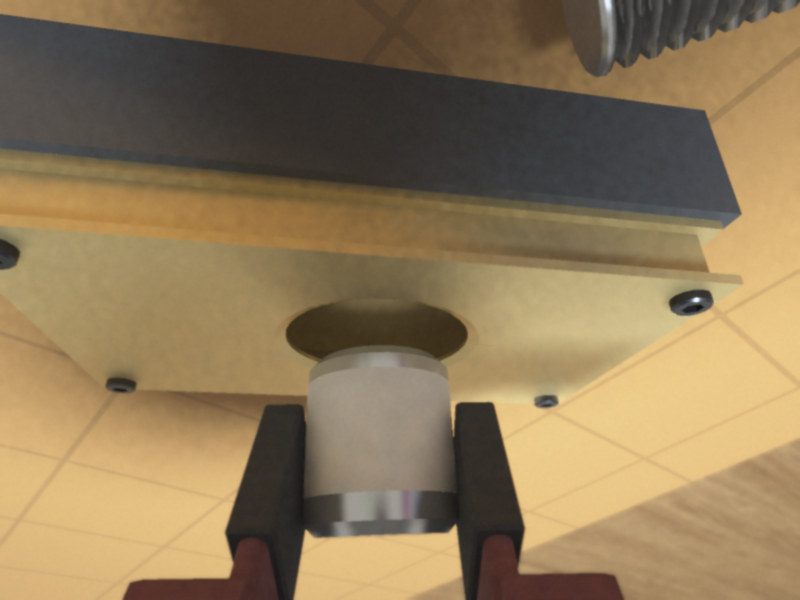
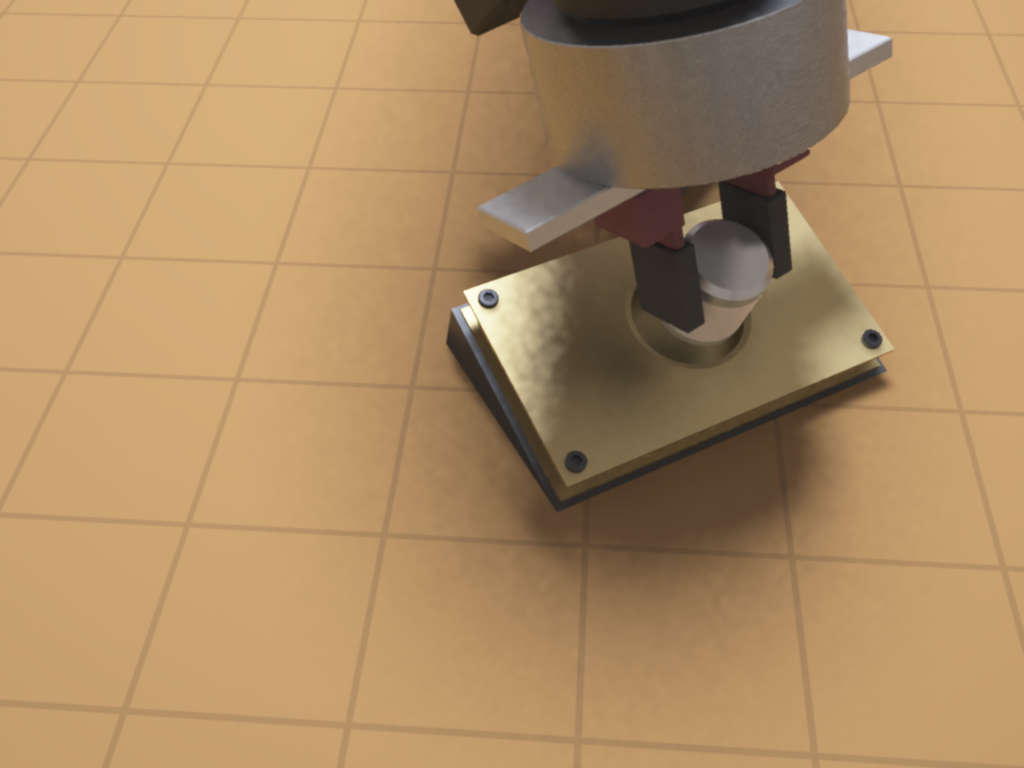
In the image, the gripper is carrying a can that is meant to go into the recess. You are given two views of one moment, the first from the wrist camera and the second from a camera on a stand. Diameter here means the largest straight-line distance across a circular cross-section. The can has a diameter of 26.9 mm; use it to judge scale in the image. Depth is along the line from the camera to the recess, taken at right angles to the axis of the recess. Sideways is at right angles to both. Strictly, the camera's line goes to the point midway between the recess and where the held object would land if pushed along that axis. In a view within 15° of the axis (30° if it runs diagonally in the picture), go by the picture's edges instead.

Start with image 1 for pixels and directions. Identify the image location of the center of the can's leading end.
(378, 365)
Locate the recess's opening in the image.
(377, 344)
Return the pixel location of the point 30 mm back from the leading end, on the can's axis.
(381, 533)
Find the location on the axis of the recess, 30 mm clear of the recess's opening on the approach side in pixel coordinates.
(376, 508)
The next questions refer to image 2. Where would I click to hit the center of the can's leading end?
(696, 309)
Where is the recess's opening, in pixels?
(688, 311)
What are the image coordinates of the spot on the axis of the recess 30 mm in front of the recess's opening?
(716, 257)
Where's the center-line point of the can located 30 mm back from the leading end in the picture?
(729, 256)
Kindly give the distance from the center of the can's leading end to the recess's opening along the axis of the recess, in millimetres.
3.7 mm
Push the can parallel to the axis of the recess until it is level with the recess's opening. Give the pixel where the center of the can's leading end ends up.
(692, 315)
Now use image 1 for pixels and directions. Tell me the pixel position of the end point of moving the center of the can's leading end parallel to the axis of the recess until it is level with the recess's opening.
(378, 347)
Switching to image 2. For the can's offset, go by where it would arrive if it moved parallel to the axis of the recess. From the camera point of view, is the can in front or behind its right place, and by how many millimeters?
In front, 0.6 mm
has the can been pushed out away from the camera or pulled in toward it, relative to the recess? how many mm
pulled in toward the camera, 0.6 mm
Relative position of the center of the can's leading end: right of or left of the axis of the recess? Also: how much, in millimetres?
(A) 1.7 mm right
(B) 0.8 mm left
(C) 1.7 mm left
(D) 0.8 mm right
A
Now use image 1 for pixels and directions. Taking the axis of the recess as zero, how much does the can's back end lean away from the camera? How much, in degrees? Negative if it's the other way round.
2
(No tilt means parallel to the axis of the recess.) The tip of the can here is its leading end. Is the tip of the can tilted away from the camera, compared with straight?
No
